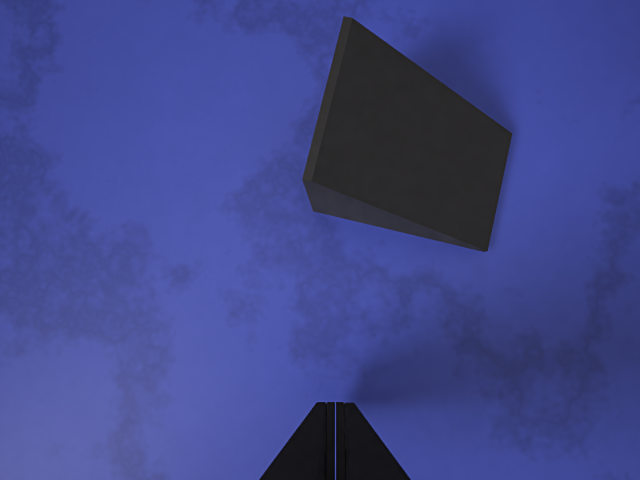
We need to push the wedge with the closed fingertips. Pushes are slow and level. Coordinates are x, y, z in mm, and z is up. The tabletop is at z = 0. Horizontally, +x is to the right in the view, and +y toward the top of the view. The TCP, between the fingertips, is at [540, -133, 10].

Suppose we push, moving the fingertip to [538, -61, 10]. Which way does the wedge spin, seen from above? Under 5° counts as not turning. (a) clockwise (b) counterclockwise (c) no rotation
a

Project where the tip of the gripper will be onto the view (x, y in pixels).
[326, 161]

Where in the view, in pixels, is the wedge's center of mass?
[392, 154]

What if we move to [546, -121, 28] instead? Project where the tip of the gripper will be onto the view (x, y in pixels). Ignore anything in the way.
[363, 393]
